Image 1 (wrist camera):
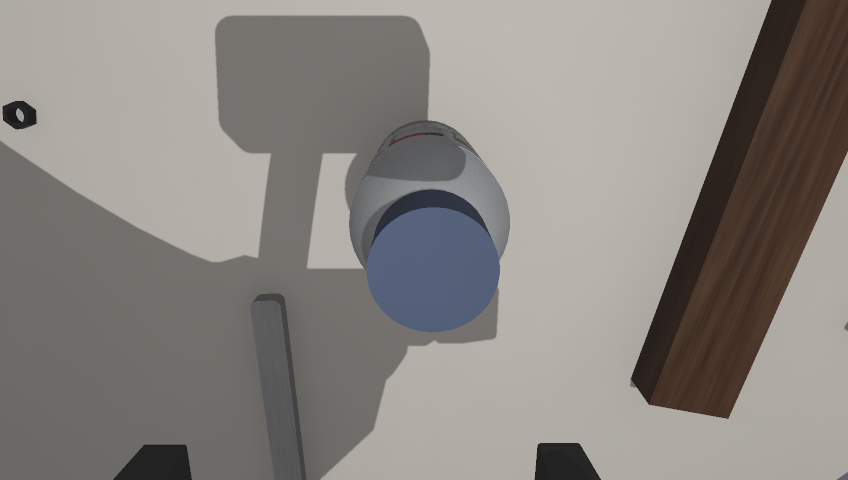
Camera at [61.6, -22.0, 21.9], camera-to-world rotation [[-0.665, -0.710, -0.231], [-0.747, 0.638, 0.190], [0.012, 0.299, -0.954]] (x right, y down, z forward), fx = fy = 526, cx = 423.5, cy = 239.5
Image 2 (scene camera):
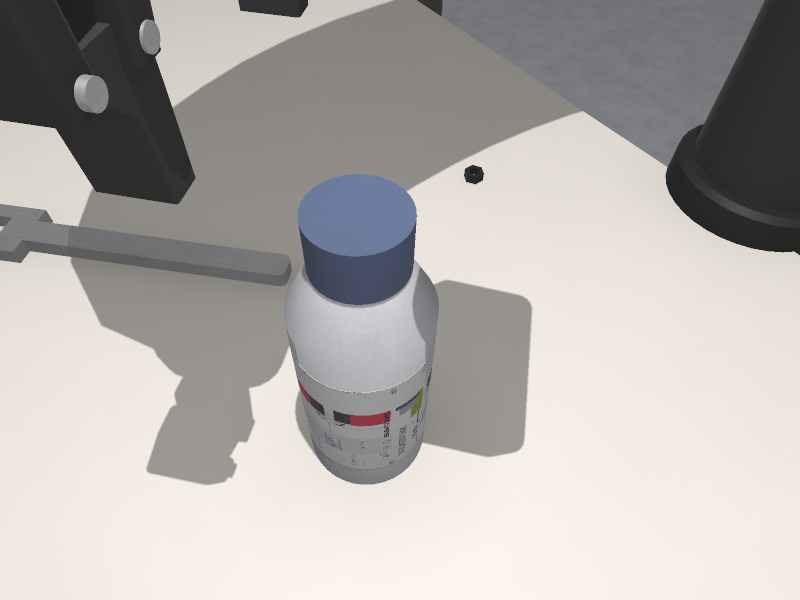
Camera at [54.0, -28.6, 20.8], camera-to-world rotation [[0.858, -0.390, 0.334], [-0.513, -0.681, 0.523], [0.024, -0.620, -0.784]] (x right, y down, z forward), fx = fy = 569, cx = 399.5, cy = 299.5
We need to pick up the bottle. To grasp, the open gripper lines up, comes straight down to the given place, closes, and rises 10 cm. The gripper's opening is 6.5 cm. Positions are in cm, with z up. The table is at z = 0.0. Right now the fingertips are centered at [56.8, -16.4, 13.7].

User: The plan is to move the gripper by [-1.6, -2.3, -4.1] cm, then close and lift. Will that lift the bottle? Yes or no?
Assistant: No

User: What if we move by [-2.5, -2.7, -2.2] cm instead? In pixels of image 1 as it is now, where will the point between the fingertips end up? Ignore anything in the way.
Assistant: [534, 413]

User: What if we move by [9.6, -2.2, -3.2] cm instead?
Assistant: [124, 6]

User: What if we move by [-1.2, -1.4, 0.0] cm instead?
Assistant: [461, 476]

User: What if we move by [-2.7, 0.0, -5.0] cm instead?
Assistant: [443, 408]

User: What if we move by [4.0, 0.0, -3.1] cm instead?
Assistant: [255, 275]

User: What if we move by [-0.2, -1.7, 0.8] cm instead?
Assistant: [441, 462]
